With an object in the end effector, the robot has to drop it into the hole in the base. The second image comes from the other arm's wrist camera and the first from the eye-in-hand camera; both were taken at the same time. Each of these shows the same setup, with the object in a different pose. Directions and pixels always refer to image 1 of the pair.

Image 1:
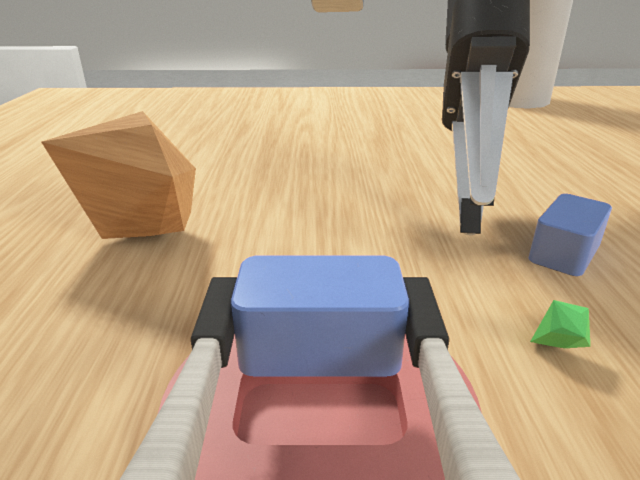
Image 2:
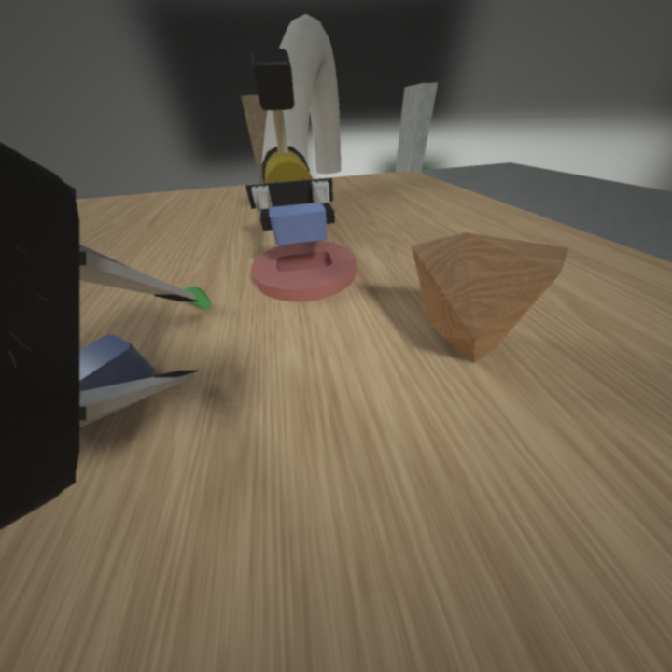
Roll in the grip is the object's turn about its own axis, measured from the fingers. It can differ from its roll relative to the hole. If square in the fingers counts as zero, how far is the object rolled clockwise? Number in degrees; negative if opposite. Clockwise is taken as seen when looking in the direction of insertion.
0

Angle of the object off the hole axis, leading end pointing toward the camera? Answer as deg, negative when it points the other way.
0

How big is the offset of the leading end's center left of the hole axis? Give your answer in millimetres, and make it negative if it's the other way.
0.0

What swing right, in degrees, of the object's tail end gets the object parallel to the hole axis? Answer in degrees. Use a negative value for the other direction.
0

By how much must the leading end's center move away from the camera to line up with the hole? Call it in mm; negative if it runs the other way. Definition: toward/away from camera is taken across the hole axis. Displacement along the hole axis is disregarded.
0.0

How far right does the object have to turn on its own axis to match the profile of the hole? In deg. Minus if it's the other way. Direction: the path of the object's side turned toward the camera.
0

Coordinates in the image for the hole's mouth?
(320, 399)

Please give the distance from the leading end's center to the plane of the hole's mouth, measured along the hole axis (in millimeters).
23.5 mm

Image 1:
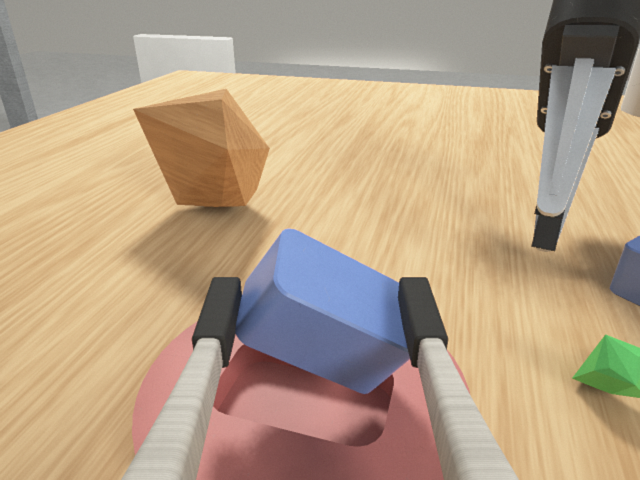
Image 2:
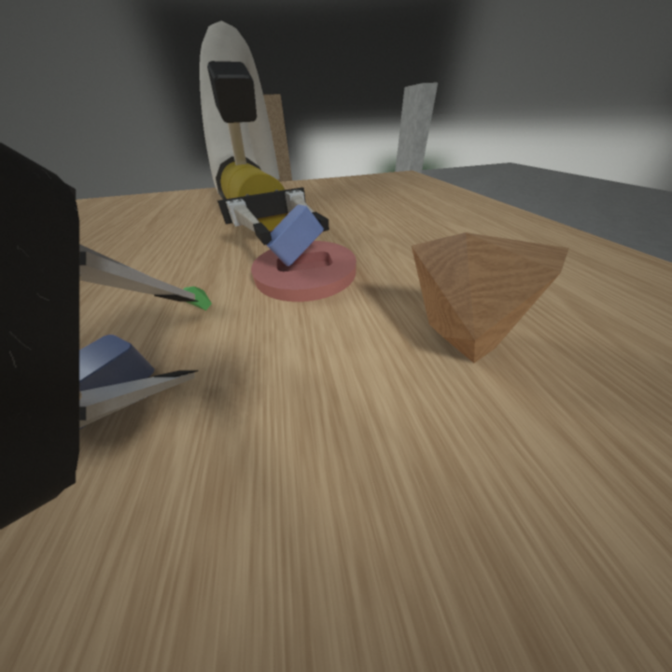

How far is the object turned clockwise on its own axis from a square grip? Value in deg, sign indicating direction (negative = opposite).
3

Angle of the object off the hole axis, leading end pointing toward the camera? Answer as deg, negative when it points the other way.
-12

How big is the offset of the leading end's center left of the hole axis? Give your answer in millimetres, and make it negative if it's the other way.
-1.5

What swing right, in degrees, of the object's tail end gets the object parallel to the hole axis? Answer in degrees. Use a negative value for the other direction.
-31

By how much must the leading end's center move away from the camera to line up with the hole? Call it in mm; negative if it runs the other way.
-4.2

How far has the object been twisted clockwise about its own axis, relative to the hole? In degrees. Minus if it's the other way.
-17

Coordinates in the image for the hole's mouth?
(303, 385)

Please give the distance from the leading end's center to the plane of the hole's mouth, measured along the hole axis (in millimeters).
17.4 mm

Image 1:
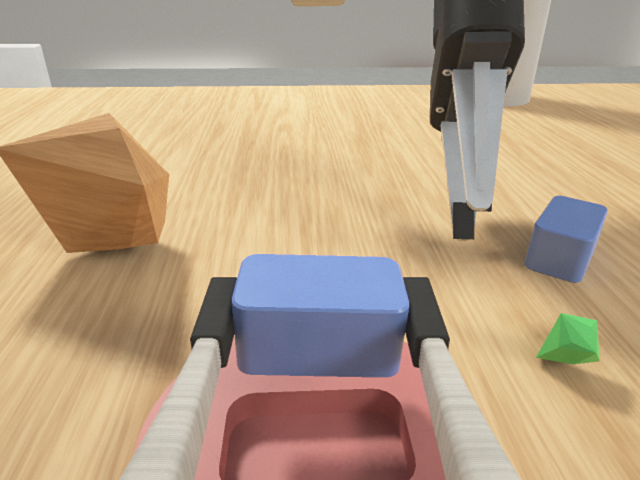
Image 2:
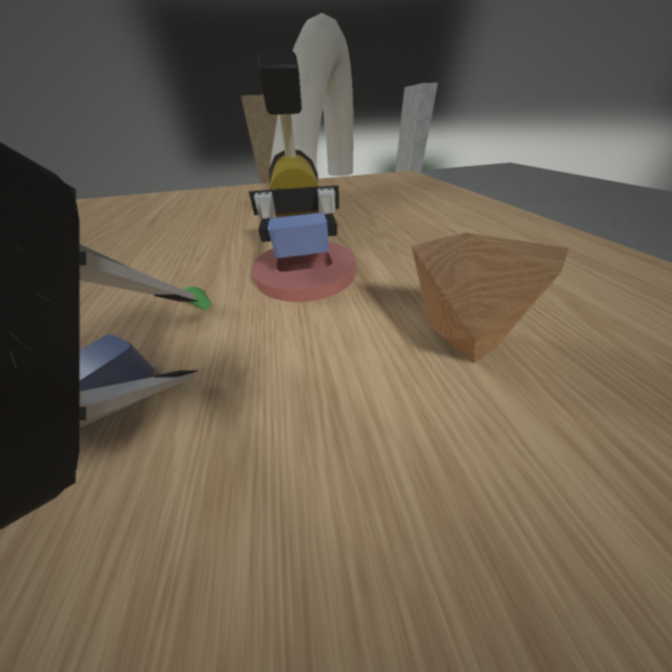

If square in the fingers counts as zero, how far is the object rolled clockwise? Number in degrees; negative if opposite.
0

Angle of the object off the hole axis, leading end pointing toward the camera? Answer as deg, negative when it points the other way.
0

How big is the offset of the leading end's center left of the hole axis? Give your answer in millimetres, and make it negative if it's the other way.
-0.4

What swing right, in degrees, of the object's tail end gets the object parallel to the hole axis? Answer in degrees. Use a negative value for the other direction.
-1

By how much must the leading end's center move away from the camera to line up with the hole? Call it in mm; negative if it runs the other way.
-17.5

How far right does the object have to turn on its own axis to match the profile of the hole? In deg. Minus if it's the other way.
3

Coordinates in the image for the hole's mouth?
(316, 435)

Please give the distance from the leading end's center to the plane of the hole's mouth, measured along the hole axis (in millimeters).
19.6 mm

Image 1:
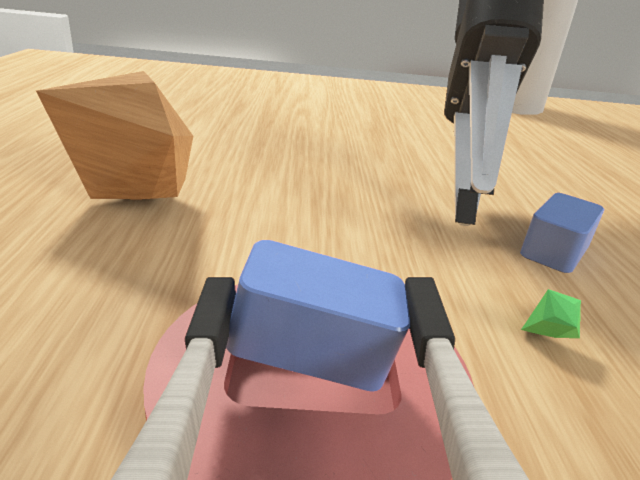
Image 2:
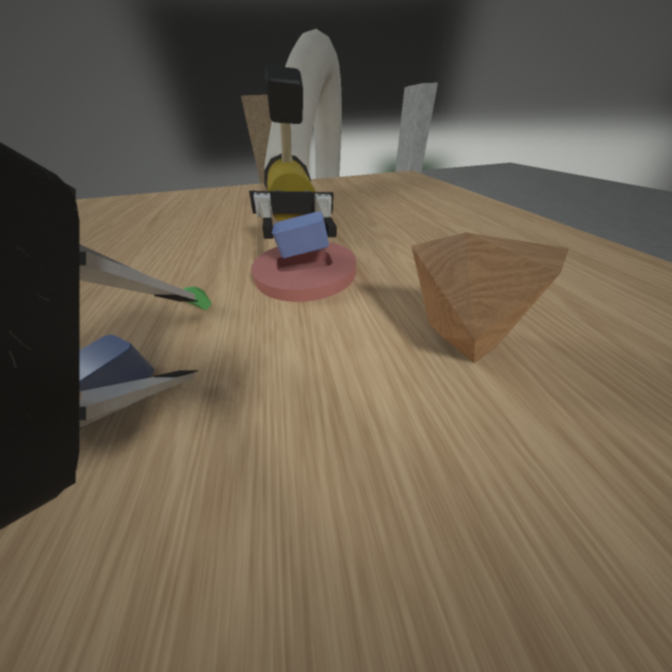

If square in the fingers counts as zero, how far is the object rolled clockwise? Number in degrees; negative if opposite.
5

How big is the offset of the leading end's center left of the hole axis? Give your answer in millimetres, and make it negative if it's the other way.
2.7

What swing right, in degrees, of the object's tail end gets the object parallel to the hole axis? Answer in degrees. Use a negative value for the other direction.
-10

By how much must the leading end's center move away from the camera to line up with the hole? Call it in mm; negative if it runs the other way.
3.2

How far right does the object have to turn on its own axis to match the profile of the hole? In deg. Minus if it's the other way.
5

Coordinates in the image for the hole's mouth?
(313, 367)

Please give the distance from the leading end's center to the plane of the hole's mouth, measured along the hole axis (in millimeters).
12.6 mm

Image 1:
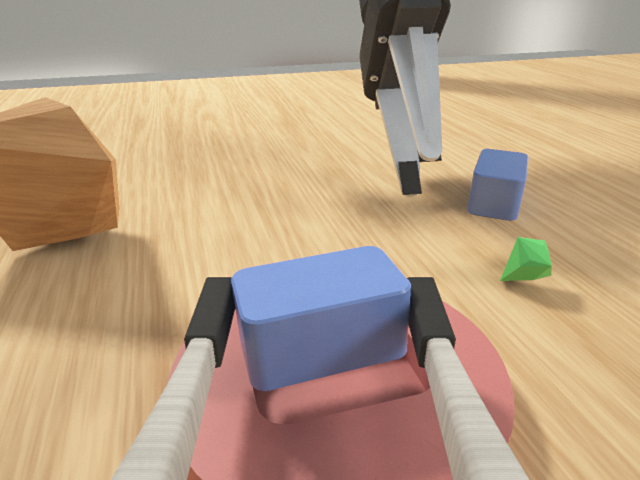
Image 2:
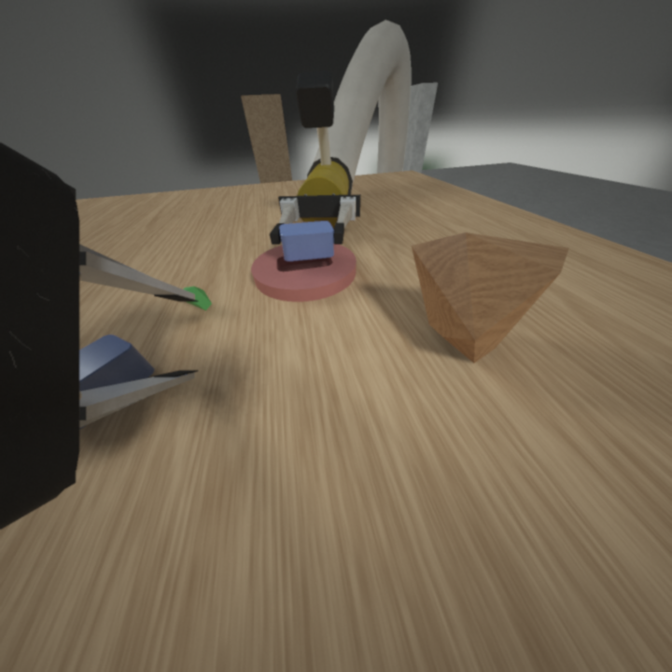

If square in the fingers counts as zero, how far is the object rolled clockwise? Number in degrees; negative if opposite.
-17

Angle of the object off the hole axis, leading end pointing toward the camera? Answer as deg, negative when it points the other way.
1

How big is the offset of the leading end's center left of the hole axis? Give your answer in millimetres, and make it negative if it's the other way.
5.4

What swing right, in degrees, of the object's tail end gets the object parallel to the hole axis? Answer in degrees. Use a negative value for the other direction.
2

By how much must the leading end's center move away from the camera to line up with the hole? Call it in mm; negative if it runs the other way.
-0.1

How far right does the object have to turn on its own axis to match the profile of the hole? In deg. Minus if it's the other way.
-1

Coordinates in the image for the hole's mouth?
(339, 365)

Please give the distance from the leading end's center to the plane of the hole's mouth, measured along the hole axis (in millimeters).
8.2 mm

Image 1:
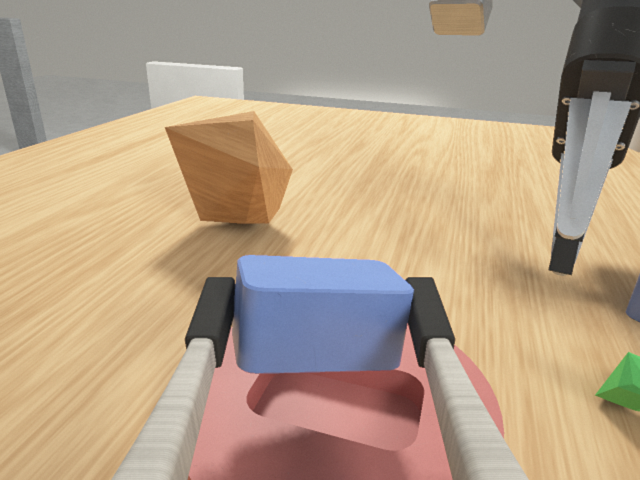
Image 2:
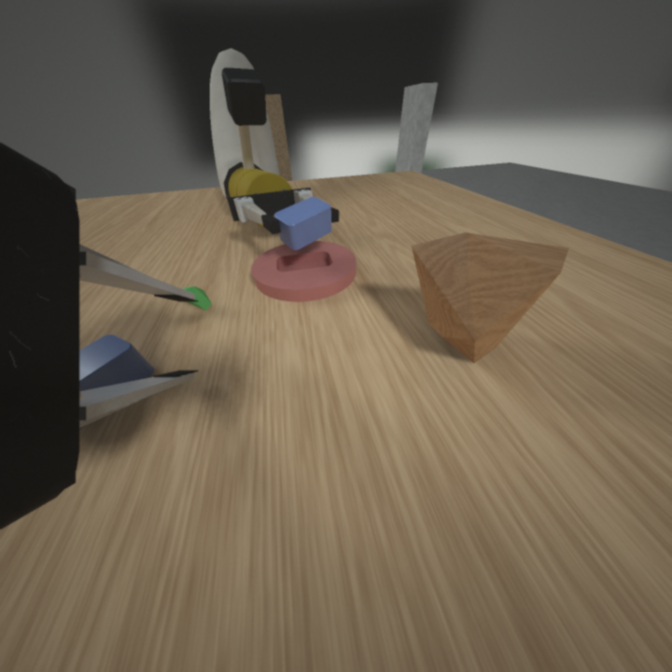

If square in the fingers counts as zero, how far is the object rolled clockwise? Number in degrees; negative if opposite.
-14

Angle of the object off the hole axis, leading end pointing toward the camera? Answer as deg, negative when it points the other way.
11

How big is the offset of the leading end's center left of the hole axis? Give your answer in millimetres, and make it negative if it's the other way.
7.7

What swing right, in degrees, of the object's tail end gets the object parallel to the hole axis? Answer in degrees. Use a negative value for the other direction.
-5

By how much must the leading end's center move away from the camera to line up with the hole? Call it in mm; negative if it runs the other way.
5.9

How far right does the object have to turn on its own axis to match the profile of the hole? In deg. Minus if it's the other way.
-30

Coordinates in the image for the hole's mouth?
(336, 392)

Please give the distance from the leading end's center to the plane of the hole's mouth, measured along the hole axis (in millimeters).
22.2 mm
